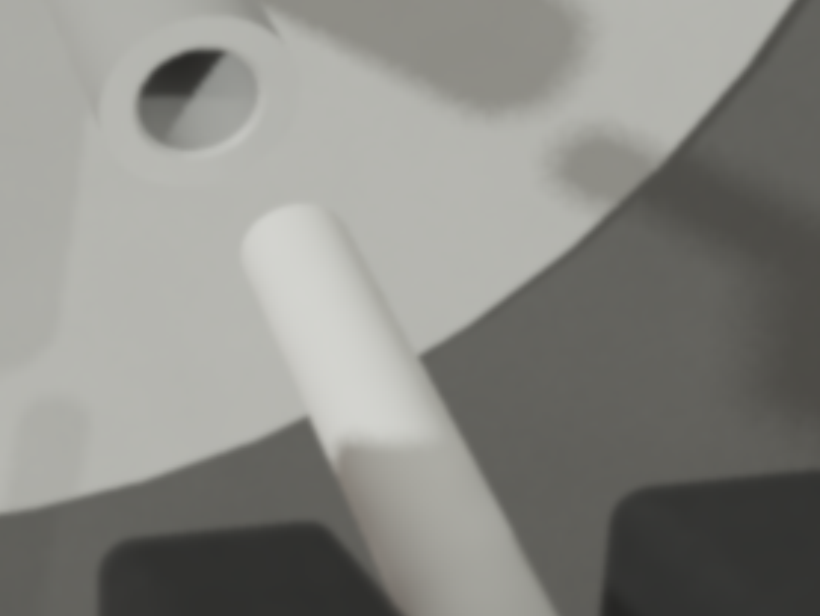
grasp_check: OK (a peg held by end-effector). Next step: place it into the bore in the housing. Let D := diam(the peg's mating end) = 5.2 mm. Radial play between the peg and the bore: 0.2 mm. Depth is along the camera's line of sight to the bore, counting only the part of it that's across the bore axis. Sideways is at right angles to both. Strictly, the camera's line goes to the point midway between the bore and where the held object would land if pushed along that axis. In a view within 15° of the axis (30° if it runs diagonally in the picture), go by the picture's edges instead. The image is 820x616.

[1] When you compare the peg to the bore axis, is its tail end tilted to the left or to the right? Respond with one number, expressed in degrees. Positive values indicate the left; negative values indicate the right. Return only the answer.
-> 0.9

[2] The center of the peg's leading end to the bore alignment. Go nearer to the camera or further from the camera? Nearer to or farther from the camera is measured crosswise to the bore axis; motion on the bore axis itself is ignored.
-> Nearer

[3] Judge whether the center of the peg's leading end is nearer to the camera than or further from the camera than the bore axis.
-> Further

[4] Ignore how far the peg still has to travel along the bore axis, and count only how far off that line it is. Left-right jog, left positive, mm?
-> 1 mm

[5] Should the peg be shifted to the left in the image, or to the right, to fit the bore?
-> It should be shifted to the left.
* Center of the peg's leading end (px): [295, 249]
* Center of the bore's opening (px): [199, 103]
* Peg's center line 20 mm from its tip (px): [427, 515]
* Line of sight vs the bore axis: 33.6 degrees
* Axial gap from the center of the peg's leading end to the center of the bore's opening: 2 mm
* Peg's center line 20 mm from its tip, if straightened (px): [438, 520]
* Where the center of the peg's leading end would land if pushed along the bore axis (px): [285, 231]
